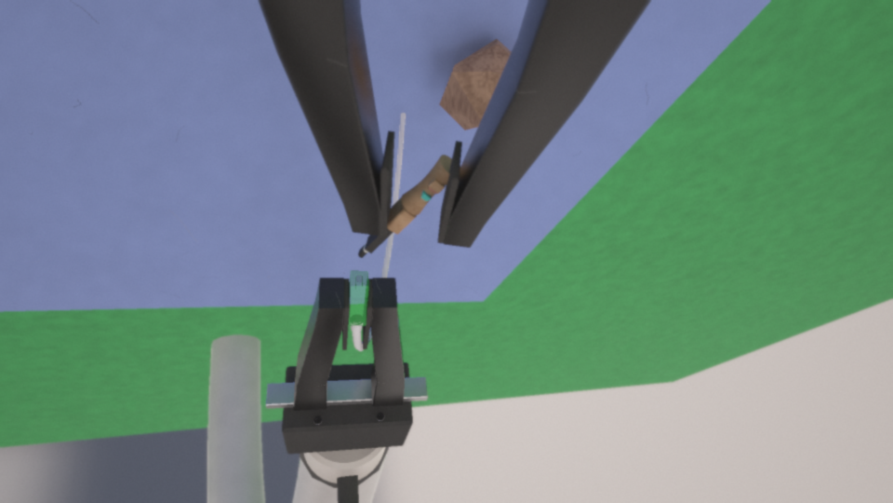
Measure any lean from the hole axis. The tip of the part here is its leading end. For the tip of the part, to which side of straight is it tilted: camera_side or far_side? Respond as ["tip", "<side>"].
["tip", "far_side"]
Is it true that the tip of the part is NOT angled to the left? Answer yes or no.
no
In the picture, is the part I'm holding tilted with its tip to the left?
Yes
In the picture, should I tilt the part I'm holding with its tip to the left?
No
